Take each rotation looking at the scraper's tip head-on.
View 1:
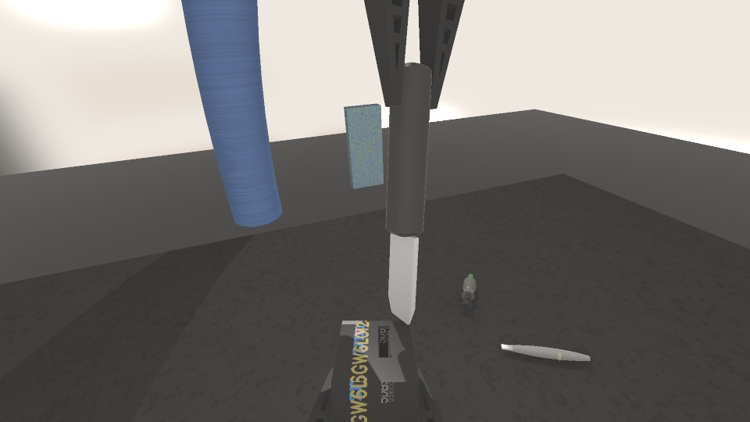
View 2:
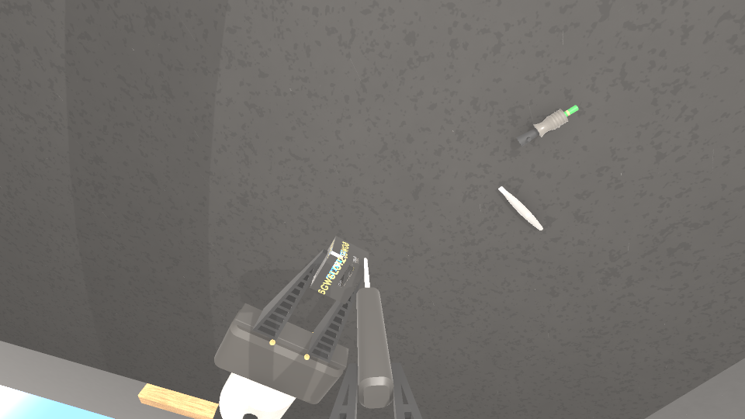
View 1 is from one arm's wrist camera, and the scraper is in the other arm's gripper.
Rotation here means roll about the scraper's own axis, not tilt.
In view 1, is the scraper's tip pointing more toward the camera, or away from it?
Away
